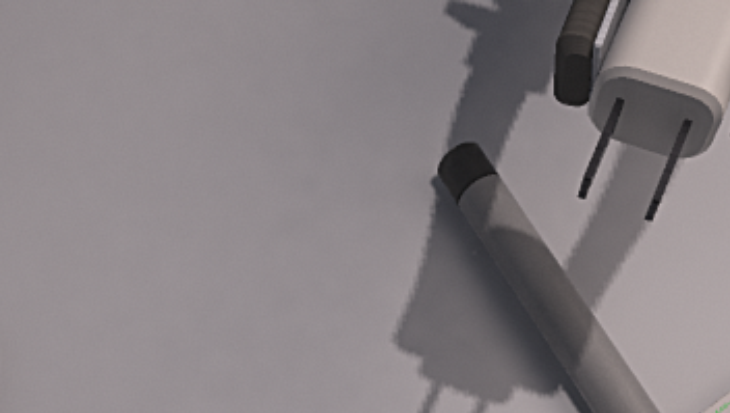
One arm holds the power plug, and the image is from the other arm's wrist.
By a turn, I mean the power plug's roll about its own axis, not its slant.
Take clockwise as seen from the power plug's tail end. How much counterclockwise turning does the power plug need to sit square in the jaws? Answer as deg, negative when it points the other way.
-8
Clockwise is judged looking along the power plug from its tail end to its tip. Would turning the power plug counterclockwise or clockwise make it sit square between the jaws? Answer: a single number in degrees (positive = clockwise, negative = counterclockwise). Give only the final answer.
8
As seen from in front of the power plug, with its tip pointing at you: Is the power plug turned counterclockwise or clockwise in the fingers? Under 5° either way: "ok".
clockwise
